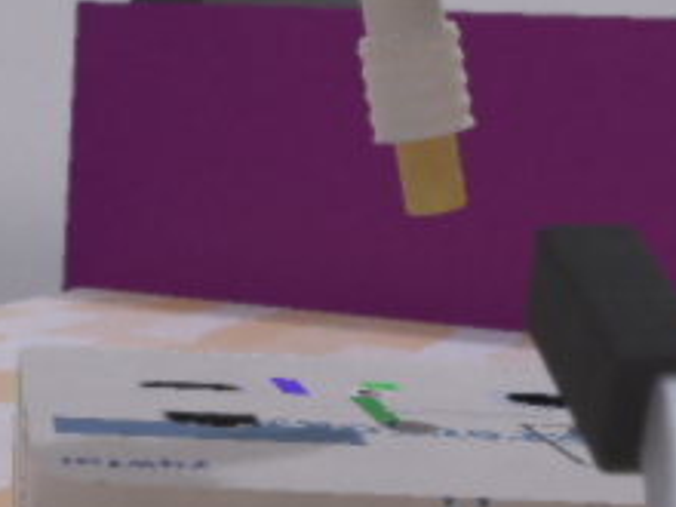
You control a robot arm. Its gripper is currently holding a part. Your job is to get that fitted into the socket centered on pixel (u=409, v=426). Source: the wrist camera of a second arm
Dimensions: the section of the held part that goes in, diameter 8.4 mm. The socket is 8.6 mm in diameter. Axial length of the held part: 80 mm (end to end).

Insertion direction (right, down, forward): [-0.05, 0.99, 0.12]
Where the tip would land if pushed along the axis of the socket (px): (421,411)
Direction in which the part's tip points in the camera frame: [0.20, 0.96, 0.18]
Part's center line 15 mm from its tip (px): (419,105)
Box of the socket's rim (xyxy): [378, 420, 441, 432]
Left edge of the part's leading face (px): (408,212)
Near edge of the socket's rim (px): (409,432)
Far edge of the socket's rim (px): (410,421)
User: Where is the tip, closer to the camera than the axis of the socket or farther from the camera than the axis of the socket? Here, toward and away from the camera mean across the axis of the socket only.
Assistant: Farther
